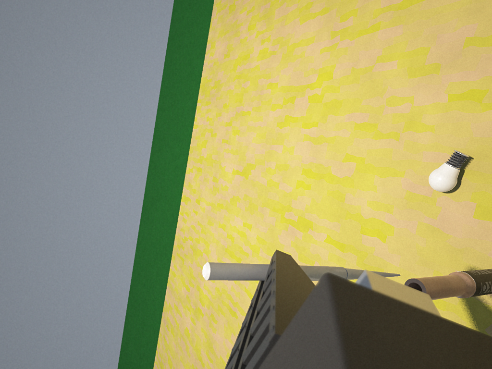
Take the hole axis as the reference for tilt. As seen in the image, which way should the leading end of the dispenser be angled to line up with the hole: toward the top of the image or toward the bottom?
top
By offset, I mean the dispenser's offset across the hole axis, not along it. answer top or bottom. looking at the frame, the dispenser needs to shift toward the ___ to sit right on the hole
bottom
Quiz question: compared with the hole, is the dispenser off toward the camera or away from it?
Away from it
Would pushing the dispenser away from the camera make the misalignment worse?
Yes
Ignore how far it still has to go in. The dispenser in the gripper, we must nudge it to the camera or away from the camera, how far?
To the camera, 6.1 mm.
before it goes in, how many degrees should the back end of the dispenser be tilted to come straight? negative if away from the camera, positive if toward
+4.2°
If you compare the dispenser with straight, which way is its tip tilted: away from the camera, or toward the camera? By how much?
Toward the camera, 4.2 degrees
